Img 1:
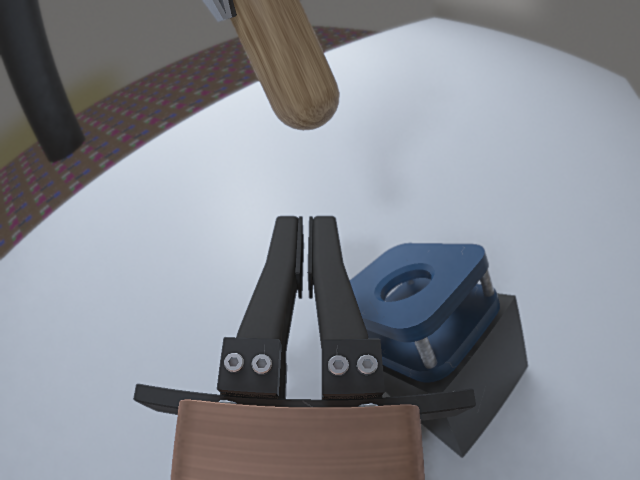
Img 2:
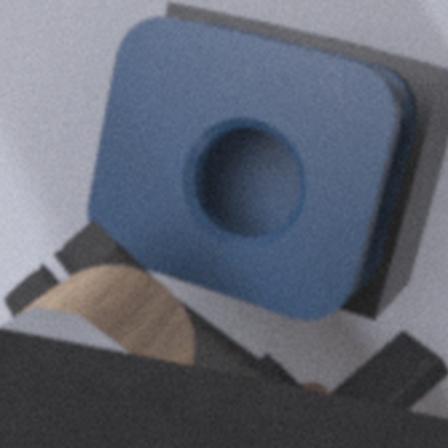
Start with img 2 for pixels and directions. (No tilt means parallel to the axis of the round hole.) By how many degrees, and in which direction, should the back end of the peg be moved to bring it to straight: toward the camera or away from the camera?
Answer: 7°, away from the camera

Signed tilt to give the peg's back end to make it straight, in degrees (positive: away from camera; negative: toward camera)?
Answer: +7°

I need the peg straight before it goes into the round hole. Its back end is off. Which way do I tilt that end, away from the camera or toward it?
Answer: Away from the camera.

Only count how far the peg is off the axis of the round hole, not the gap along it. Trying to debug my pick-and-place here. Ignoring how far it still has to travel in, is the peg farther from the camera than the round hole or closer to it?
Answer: Closer

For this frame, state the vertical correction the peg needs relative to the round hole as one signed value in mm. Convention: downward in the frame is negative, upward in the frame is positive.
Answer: +15.2 mm

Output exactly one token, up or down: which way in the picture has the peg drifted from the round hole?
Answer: down

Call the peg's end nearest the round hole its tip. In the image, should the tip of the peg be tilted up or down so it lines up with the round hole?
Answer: down

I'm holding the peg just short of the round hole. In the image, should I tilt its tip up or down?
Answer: Down
